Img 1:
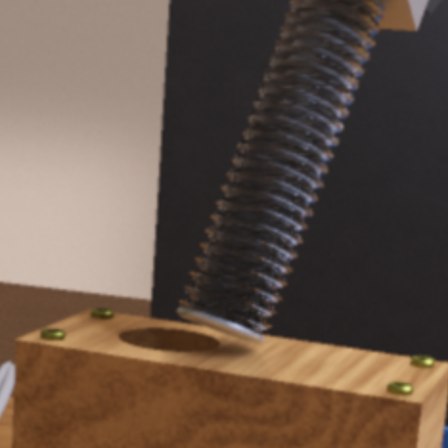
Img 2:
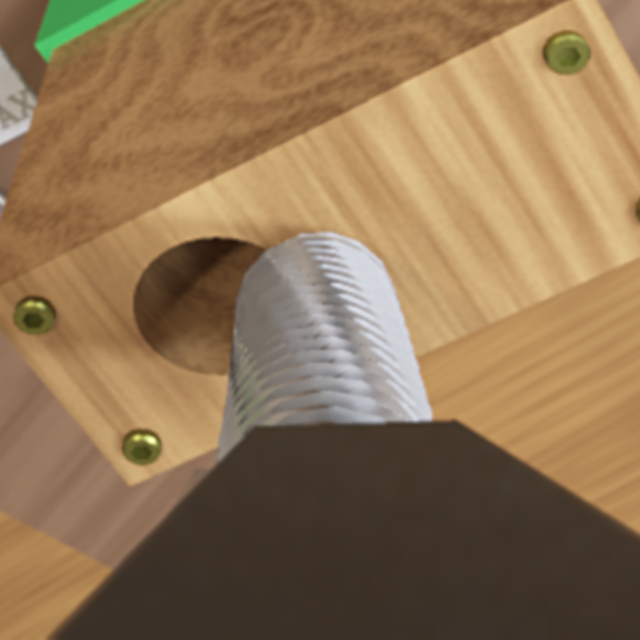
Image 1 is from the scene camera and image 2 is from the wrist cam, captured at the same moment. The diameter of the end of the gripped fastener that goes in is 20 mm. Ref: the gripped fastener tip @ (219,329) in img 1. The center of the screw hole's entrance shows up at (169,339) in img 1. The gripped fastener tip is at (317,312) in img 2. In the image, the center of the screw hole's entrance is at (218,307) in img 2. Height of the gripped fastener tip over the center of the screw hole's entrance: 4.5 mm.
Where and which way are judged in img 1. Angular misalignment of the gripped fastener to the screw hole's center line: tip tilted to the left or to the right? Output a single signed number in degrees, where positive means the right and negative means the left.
-16
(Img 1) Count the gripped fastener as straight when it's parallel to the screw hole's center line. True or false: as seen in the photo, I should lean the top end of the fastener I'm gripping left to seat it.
True
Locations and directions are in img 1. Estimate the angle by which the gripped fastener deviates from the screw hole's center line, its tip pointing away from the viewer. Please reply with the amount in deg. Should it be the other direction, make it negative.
-16
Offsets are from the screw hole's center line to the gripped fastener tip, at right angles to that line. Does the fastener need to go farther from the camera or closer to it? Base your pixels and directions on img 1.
Farther from the camera, by 7.1 mm.
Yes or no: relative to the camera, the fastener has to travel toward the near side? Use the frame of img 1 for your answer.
No
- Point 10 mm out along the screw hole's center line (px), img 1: (172,293)
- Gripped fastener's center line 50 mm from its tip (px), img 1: (301,107)
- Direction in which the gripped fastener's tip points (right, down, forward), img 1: [-0.34, 0.94, -0.05]
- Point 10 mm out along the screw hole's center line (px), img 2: (215,366)
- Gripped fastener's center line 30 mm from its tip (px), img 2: (325,415)
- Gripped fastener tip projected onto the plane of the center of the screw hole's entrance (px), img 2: (316,286)
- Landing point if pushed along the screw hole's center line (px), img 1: (218,350)
